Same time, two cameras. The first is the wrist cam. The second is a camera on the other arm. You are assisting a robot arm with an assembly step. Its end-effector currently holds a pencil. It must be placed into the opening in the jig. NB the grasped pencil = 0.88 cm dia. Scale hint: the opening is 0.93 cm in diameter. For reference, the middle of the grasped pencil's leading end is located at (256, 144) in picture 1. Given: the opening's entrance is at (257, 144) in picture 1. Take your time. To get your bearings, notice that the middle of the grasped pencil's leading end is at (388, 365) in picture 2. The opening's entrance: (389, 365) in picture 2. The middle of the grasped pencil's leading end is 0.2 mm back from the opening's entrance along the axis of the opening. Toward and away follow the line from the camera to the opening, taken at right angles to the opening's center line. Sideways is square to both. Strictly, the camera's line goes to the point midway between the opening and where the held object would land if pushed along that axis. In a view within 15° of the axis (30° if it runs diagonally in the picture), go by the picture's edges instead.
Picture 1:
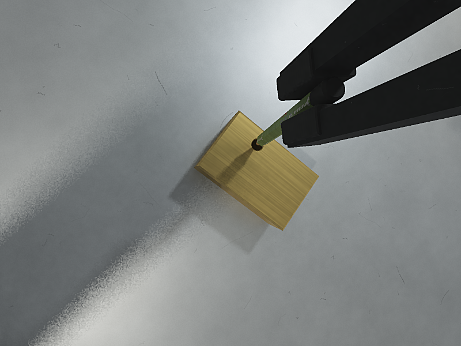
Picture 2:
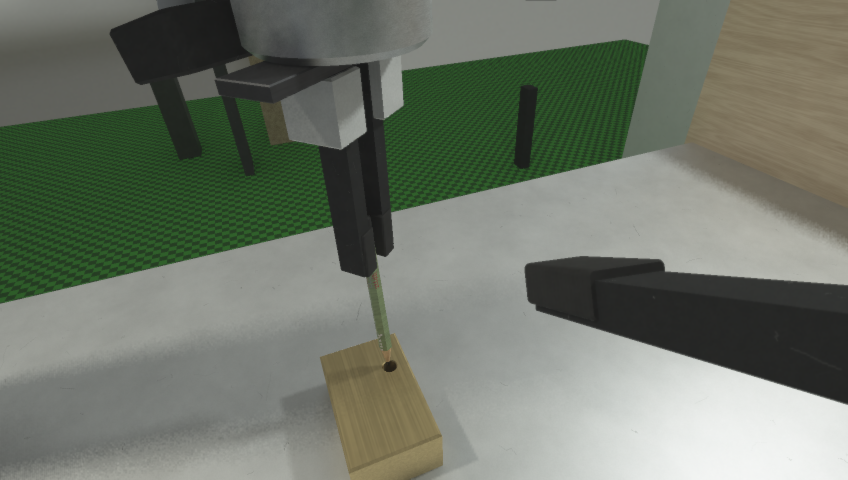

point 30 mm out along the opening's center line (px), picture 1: (271, 138)
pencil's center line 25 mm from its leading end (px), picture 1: (265, 138)
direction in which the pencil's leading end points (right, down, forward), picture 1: [-0.13, 0.06, 0.99]
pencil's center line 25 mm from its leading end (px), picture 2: (383, 337)
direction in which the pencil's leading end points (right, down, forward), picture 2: [0.09, 0.85, 0.51]
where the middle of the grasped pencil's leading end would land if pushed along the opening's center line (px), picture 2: (388, 365)
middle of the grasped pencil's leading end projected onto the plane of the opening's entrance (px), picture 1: (256, 144)
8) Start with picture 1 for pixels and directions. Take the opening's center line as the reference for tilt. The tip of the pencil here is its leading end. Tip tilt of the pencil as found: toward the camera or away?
As found, the tip is tilted 3° away from the camera.
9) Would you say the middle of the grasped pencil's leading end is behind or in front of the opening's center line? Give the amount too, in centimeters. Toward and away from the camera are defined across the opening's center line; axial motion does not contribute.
0.07 cm in front
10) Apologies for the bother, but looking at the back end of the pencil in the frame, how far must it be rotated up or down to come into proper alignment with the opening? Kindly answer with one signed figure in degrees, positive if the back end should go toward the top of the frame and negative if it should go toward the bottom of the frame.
-4°
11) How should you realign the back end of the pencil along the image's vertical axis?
Tilt it down
